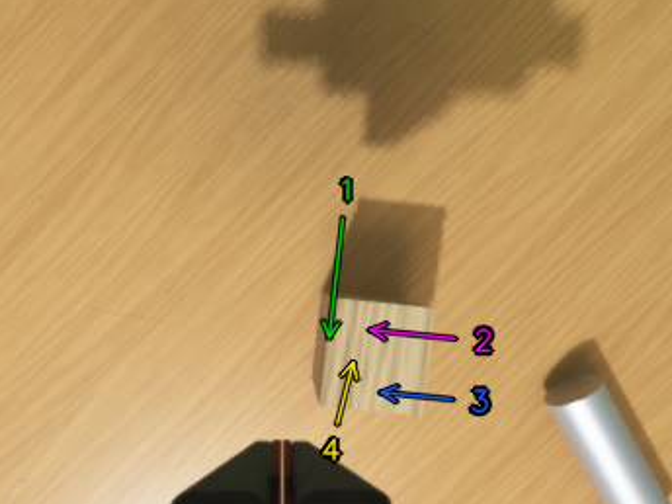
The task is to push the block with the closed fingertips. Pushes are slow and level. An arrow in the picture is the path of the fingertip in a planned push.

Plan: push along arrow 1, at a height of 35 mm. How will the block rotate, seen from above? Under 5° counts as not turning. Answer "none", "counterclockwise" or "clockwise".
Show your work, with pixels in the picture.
The push goes from [342, 217] to [329, 337].
In the picture, it goes mostly down.
The center of mass is at [366, 347]. Projected to the push's height, it's at [370, 351].
The push's line passes left of the center of mass.
Pushing down, left of the center of mass, turns it counterclockwise.
Answer: counterclockwise
